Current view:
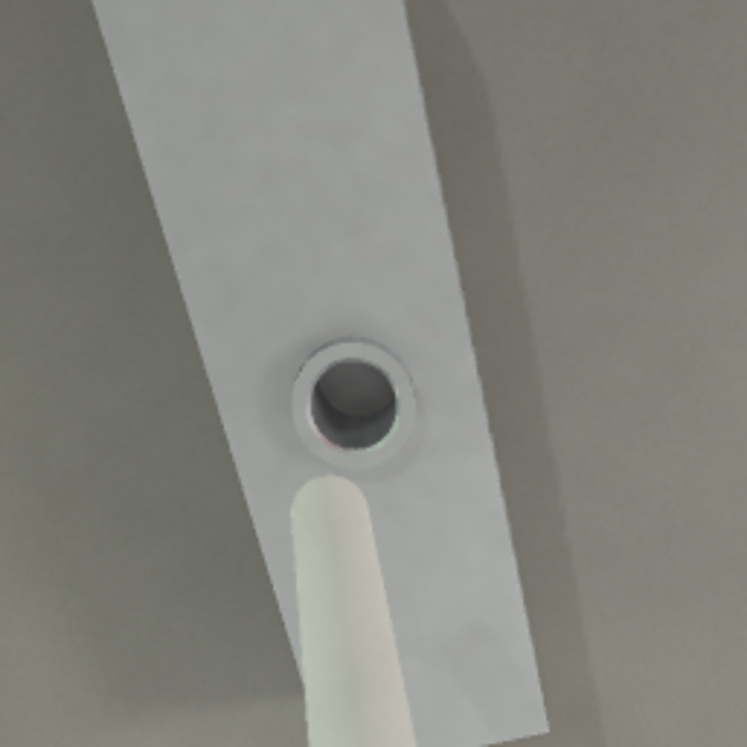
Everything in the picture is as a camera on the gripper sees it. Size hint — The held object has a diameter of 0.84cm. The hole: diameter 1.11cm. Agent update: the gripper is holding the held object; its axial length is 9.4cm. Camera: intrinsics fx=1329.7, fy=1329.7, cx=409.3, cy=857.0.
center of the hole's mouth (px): (353, 407)
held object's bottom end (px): (329, 513)
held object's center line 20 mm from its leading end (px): (340, 591)
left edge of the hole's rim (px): (310, 399)
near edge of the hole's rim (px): (360, 363)
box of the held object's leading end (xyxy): [291, 476, 367, 549]
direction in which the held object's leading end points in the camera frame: [-0.10, -0.59, 0.80]
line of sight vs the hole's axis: 15°
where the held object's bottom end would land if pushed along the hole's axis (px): (343, 430)
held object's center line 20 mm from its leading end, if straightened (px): (318, 582)
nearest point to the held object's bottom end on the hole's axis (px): (341, 487)

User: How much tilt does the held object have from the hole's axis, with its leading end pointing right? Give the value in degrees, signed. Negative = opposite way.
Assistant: -7

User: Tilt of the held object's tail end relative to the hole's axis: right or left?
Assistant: right

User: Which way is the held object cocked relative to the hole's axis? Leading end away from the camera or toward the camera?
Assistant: toward

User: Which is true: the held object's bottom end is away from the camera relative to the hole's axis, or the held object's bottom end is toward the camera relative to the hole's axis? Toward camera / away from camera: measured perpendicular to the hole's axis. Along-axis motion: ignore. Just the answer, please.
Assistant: away

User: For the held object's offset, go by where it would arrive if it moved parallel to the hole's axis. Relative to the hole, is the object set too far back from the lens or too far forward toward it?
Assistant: Too far back from the lens, 3.1 mm.

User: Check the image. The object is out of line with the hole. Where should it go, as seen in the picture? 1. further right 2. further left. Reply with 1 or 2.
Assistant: 1

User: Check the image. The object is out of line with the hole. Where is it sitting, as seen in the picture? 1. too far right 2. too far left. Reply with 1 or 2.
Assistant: 2
